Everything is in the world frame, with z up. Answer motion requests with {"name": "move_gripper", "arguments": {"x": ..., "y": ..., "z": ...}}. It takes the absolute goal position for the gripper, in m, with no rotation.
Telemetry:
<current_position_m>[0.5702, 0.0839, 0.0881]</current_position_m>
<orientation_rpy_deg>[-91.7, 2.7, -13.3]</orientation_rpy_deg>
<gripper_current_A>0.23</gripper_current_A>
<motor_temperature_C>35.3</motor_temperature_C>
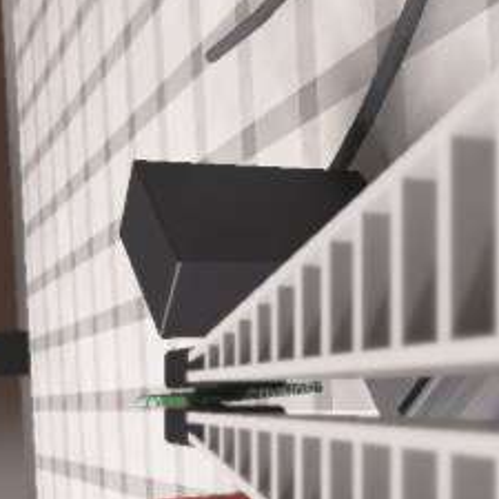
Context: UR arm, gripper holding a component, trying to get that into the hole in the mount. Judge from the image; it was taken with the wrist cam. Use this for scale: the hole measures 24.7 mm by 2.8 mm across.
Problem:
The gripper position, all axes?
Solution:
[0.5702, 0.0839, 0.0881]
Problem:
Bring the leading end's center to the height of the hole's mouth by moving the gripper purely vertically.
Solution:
{"name": "move_gripper", "arguments": {"x": 0.5702, "y": 0.0839, "z": 0.0538}}
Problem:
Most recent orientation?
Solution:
[-91.7, 2.7, -13.3]
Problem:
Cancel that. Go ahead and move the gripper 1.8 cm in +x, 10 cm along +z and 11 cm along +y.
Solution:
{"name": "move_gripper", "arguments": {"x": 0.5882, "y": 0.1939, "z": 0.1881}}
